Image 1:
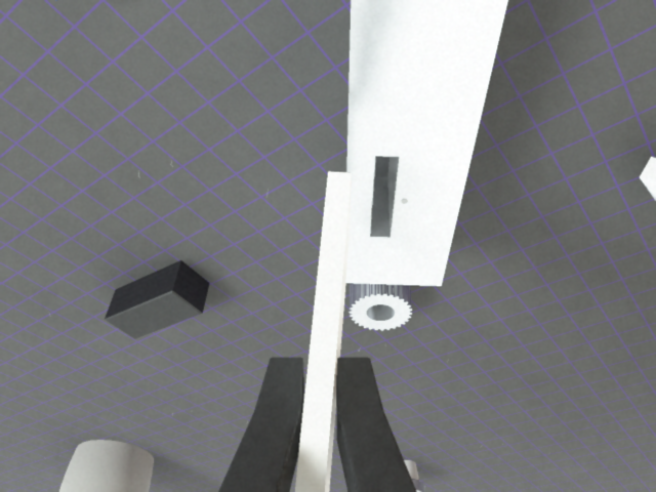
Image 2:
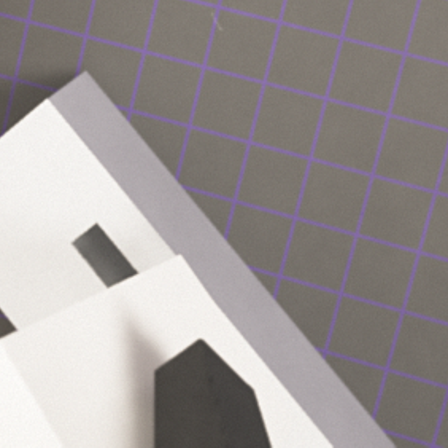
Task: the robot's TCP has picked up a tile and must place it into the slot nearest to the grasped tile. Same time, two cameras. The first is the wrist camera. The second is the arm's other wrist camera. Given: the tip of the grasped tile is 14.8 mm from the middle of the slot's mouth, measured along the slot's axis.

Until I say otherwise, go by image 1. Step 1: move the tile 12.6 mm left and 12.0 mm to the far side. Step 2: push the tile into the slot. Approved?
No. That move goes the wrong way. Swing the tile's rear end 3° right and 16° to the near side, pivoting on its tip. Move the tile 12.6 mm right and 12.0 mm to the far side. Then push it straight in.
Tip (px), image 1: (340, 205)
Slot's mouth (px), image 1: (383, 200)
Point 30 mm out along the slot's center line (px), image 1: (385, 276)
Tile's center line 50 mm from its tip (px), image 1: (323, 388)
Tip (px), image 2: (223, 343)
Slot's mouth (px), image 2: (138, 299)
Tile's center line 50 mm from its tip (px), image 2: (143, 429)
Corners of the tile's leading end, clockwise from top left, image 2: (156, 273), (180, 254), (294, 417), (268, 436)
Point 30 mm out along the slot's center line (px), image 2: (110, 377)
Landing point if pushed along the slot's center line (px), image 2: (227, 307)
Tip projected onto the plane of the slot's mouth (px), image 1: (341, 170)

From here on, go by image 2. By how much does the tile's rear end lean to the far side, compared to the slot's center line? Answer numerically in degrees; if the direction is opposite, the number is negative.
-12

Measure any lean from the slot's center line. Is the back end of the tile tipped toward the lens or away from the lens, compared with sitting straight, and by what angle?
Toward the lens, 12°
